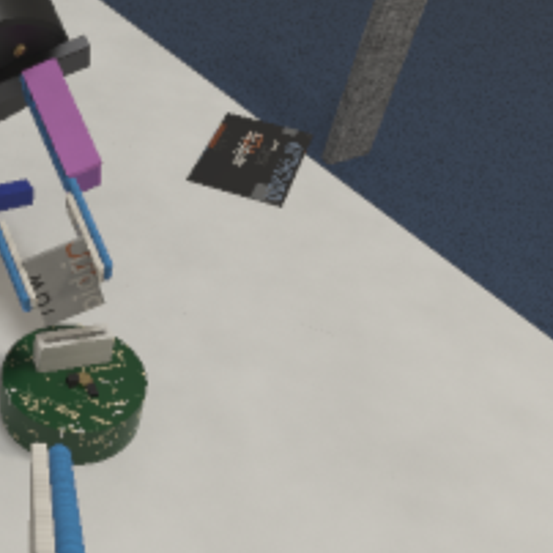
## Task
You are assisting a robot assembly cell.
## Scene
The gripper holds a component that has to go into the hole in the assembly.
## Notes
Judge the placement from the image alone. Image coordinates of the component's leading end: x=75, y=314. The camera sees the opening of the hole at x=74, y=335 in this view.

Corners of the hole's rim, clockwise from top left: x=43, y=337, x=103, y=328, x=105, y=333, x=45, y=342
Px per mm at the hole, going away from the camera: 1.8
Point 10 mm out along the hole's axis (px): x=77, y=317
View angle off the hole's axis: 46°
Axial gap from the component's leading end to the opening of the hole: 11.1 mm
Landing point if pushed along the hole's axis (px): x=72, y=334

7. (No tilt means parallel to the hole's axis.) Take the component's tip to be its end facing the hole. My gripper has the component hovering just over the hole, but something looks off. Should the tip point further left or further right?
Further left.

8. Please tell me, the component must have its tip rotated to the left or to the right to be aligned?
To the left.
